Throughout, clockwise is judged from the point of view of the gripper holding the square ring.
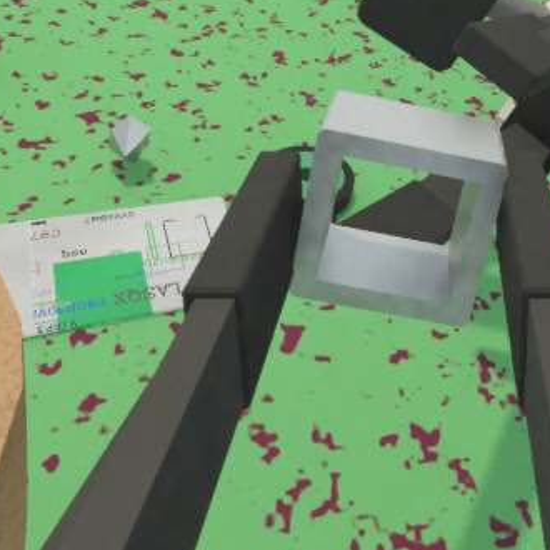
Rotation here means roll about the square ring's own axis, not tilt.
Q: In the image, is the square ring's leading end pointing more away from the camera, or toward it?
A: away

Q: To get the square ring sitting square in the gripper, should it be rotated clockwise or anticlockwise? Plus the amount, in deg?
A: anticlockwise, 12°
